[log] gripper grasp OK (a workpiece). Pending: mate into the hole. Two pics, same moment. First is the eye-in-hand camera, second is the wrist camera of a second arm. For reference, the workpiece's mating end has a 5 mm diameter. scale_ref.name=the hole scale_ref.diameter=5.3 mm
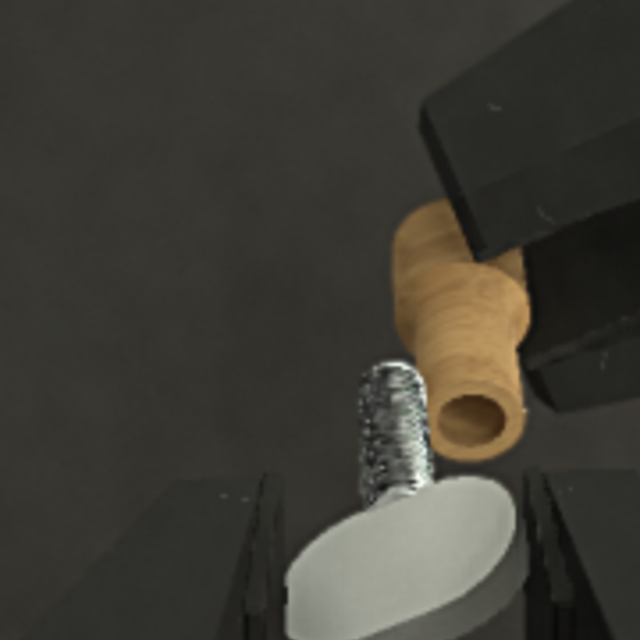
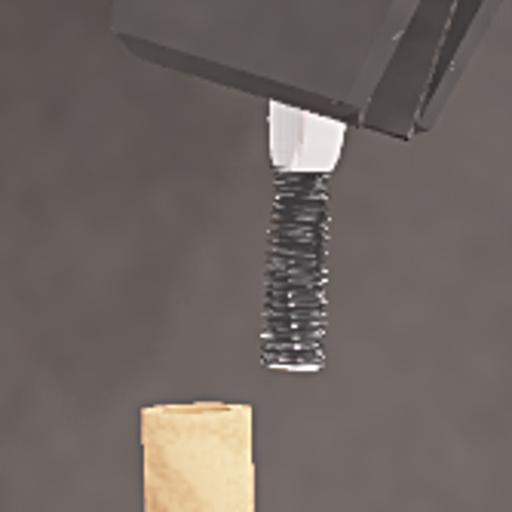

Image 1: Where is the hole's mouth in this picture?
(471, 421)
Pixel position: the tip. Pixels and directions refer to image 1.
(391, 388)
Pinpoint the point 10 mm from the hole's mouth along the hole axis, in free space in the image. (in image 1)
(479, 512)
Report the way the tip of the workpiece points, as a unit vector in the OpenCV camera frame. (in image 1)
[0.00, -0.52, 0.85]
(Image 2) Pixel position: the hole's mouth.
(196, 409)
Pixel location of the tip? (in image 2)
(291, 366)
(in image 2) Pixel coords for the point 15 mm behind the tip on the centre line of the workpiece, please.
(302, 166)
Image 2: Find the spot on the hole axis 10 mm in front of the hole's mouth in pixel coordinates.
(193, 273)
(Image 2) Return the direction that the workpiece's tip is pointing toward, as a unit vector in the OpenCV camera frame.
[-0.04, 0.99, 0.16]
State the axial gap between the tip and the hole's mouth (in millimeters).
2.7 mm
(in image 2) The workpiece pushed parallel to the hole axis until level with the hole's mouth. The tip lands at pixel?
(292, 401)
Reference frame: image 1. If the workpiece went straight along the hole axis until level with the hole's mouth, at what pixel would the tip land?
(391, 365)
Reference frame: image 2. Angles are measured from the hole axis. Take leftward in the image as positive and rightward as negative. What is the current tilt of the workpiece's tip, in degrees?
4°
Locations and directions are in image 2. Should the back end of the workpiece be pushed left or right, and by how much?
Left, 4°
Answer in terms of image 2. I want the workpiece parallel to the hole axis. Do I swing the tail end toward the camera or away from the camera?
away
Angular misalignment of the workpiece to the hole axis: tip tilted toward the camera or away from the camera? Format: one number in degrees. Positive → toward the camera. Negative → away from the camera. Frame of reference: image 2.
-2
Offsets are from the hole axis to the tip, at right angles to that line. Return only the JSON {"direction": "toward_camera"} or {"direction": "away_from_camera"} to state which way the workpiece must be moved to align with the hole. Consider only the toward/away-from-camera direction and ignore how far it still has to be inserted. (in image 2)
{"direction": "toward_camera"}
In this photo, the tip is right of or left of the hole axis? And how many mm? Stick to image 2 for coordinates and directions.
right, 7.2 mm
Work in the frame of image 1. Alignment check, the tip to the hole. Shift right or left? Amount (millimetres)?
right, 5.7 mm
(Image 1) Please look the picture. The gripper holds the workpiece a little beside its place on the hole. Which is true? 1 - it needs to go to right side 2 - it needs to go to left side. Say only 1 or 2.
1
